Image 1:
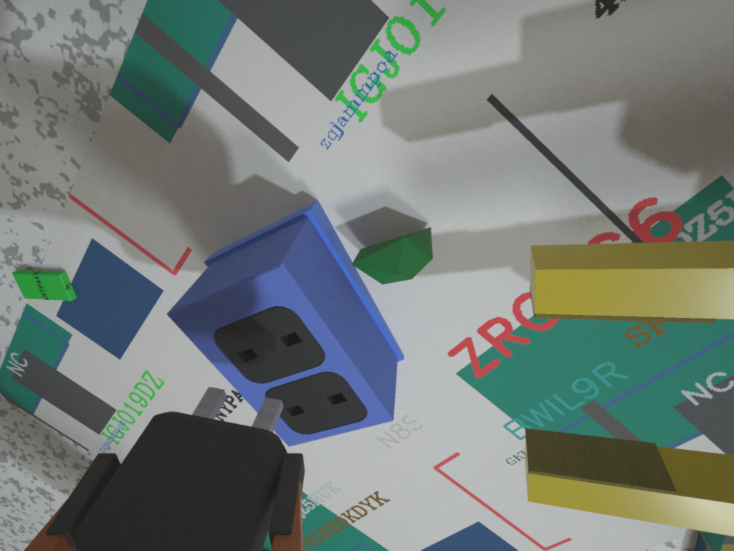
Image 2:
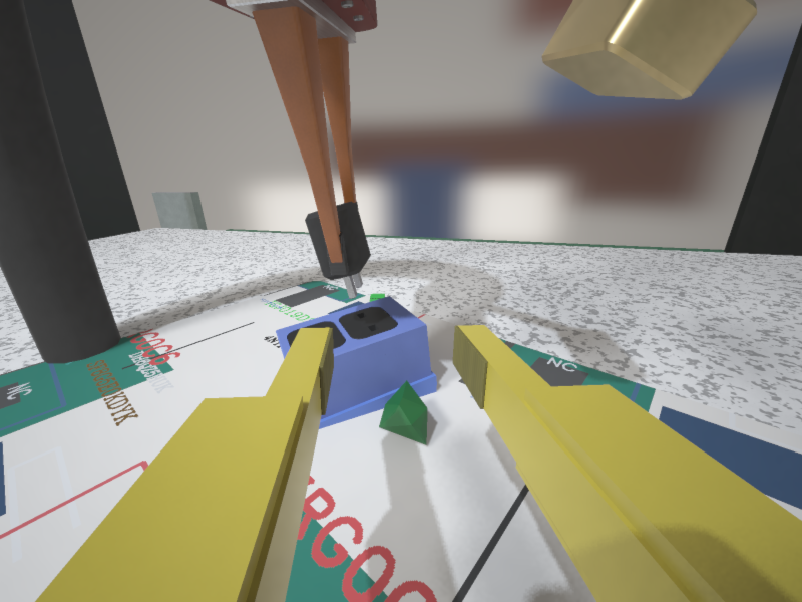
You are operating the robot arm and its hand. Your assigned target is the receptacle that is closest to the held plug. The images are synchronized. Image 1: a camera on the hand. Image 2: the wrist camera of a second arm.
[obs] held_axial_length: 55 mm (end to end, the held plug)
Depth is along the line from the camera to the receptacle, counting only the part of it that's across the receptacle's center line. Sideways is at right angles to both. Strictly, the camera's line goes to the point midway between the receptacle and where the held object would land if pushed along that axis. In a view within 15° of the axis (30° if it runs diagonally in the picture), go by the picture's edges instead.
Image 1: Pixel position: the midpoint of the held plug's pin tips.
(246, 395)
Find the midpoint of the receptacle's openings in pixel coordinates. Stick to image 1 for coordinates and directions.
(268, 347)
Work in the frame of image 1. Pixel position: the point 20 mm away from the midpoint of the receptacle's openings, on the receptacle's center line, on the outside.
(251, 385)
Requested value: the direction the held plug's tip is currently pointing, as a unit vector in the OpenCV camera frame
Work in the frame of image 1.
[0.21, -0.63, 0.75]
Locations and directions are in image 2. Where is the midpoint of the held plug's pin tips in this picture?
(356, 291)
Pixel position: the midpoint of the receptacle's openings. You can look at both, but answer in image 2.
(367, 321)
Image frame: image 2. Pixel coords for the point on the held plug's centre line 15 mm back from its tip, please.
(350, 269)
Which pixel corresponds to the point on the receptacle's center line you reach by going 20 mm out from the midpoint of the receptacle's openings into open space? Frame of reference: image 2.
(362, 294)
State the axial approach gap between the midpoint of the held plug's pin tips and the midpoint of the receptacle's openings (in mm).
21.6
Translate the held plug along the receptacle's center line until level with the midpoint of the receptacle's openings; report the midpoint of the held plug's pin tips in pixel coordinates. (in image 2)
(362, 320)
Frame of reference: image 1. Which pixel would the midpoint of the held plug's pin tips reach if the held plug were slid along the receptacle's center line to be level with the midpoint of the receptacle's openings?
(265, 354)
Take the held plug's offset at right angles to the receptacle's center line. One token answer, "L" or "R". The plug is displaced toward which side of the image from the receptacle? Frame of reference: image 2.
L
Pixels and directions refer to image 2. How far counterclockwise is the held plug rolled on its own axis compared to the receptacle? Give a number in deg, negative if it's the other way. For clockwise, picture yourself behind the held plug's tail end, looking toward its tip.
-28
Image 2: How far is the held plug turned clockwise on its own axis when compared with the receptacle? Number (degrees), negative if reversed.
28
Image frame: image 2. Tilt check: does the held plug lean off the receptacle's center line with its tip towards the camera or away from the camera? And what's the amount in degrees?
7° towards
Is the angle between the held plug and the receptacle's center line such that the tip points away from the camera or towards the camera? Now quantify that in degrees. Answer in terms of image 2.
7° towards
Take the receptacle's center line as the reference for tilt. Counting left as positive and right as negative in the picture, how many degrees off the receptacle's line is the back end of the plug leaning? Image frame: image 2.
6°
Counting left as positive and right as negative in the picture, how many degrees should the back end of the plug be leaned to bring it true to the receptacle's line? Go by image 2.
-6°
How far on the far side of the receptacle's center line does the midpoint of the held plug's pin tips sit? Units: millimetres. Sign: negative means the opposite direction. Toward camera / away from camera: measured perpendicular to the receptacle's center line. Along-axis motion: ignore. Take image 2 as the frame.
2.6
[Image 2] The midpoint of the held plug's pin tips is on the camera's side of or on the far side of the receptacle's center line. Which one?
far side
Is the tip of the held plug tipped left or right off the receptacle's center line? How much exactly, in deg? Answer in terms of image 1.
1° right
